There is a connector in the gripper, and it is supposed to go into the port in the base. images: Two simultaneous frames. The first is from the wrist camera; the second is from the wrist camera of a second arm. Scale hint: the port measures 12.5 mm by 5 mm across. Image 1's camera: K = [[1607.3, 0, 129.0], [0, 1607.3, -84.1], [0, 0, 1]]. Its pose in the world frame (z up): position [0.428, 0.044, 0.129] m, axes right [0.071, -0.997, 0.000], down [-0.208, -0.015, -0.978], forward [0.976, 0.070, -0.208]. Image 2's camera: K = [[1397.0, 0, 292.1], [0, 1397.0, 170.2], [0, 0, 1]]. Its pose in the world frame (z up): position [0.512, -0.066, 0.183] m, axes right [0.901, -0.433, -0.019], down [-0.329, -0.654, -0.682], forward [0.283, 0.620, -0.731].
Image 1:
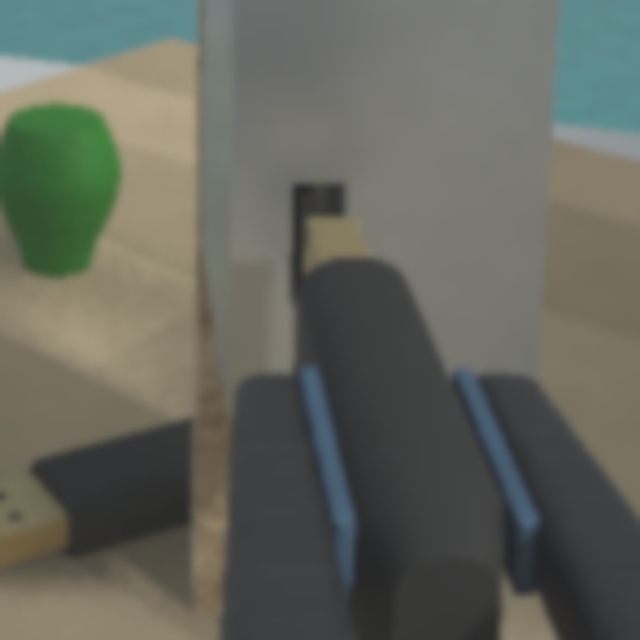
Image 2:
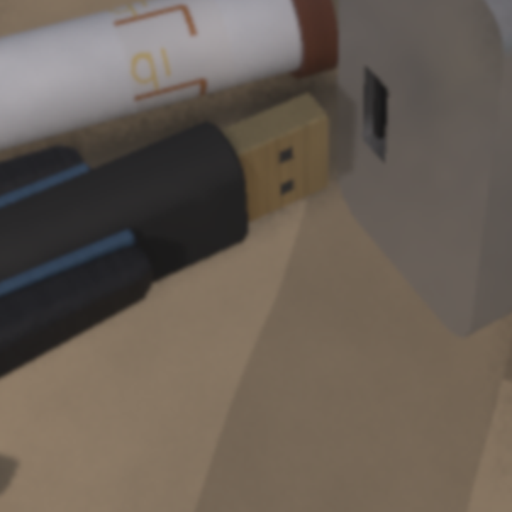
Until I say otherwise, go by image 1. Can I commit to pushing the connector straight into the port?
Yes. It's lined up and straight, so slide it straight in.

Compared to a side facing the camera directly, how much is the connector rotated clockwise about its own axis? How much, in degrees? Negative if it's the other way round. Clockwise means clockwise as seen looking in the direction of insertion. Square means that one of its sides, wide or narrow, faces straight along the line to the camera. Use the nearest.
18
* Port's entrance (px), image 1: (317,245)
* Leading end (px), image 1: (330,281)
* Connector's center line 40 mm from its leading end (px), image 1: (417,549)
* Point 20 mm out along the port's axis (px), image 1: (350,346)
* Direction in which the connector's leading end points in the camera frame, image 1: [-0.02, -0.21, 0.98]
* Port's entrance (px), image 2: (375,115)
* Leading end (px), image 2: (319,140)
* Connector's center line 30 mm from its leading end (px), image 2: (83,245)
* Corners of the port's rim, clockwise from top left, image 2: (364,63), (388,89), (385,165), (362,139)
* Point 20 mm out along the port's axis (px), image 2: (226,181)
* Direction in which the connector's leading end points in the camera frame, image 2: [0.86, -0.39, 0.34]
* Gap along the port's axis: 8 mm
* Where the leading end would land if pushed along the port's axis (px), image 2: (375,115)
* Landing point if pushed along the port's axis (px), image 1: (318,245)
